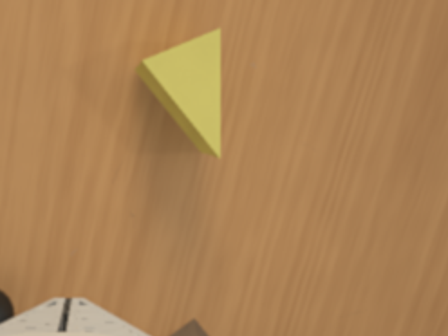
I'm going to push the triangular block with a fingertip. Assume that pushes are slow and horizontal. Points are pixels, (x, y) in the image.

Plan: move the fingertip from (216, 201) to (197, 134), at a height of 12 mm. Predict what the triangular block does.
It slides along with almost no turn.
